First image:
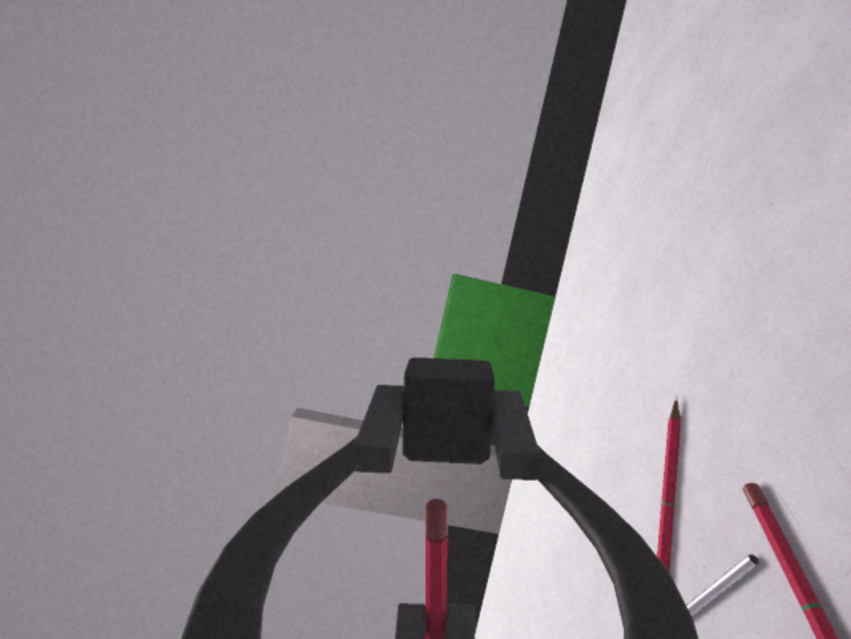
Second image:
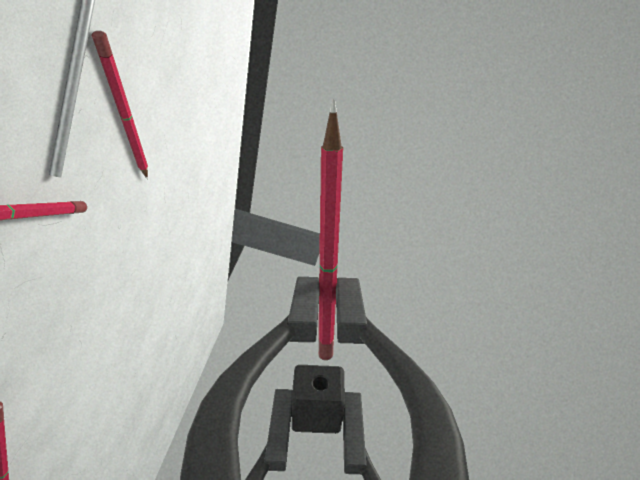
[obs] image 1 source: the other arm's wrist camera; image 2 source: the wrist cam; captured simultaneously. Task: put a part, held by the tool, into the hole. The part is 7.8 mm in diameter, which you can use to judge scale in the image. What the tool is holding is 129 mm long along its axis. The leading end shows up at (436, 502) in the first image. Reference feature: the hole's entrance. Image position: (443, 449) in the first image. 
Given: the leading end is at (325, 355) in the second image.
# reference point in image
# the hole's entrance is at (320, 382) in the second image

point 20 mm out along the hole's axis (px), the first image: (441, 503)
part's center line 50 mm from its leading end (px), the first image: (435, 629)
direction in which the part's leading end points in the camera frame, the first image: [0.00, -0.98, -0.17]
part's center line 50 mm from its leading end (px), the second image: (327, 283)
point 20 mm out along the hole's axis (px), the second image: (322, 359)
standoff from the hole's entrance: 20.9 mm
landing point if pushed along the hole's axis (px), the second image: (323, 379)
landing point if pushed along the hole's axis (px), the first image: (438, 446)
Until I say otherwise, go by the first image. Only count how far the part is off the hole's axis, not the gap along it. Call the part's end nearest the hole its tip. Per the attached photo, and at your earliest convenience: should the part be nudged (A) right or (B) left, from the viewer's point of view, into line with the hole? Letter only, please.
A
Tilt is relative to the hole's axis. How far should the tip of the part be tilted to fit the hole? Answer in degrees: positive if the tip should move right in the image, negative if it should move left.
+2°
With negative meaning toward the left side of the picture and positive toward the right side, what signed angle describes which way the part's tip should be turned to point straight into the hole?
+2°
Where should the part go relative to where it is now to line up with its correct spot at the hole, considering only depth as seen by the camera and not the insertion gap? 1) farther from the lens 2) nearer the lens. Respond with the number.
2
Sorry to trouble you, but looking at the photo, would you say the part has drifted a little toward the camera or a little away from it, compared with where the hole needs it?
away
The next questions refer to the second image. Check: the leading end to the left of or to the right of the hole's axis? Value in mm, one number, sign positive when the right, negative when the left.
1.6
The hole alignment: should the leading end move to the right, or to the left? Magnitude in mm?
left, 1.6 mm
